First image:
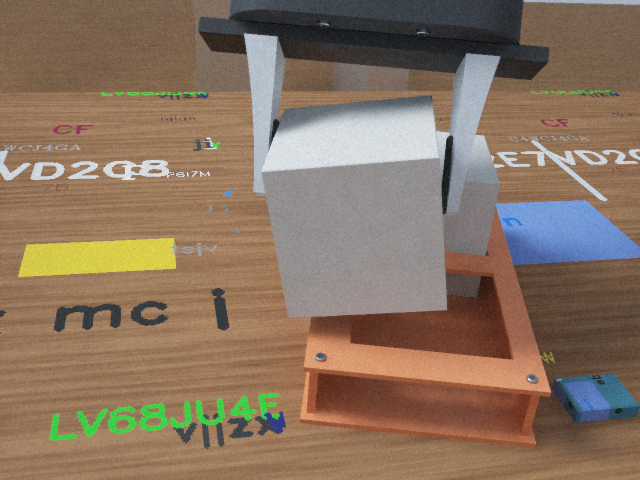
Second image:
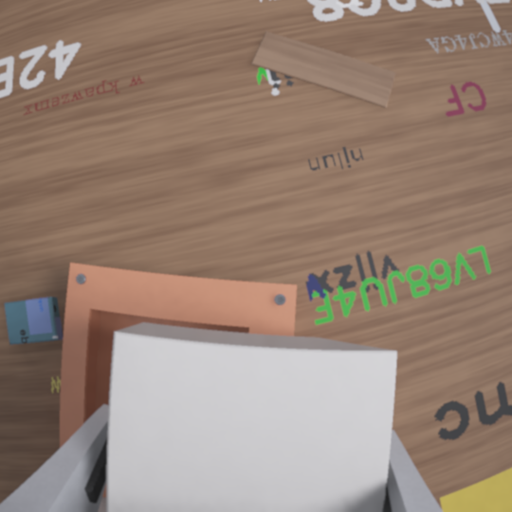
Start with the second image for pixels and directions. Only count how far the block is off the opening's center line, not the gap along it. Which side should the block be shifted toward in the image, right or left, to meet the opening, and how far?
Left, 24.5 mm

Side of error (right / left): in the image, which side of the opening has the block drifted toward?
Right

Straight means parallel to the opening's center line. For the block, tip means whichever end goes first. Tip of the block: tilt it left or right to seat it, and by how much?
Right by 11°

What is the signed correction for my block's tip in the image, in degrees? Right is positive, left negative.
11°

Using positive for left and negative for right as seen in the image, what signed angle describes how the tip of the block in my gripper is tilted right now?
11°

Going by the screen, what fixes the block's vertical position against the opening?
Bring it higher
